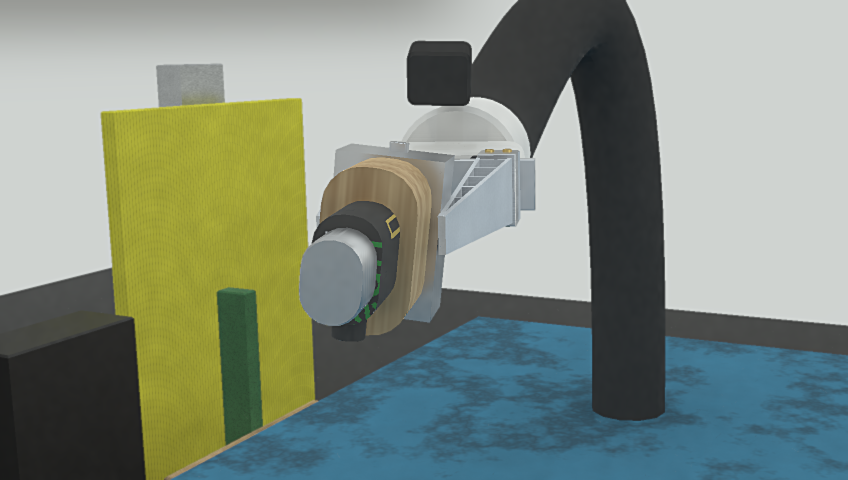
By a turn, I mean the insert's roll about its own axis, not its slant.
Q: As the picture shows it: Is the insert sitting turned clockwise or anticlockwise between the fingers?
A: Clockwise
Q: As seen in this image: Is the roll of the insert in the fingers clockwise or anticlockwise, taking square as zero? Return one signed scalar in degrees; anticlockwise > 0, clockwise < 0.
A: -7
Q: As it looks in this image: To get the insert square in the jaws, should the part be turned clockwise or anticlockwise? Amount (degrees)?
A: Anticlockwise, 7°
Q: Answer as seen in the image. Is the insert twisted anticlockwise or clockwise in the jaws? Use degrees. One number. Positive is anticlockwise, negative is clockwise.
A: -7
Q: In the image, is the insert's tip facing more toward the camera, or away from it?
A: Toward
